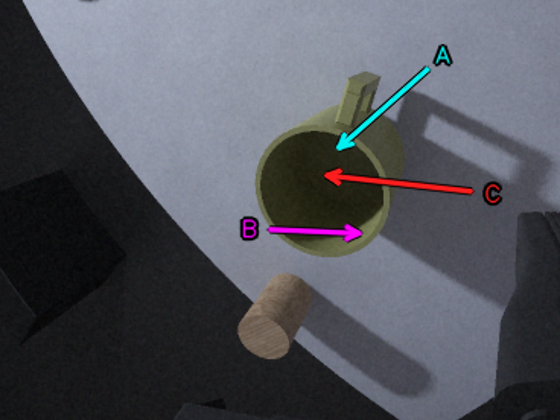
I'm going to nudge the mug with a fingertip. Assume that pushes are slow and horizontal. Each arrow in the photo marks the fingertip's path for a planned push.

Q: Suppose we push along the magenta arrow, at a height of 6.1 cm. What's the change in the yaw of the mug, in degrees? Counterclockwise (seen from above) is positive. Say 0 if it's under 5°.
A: 38
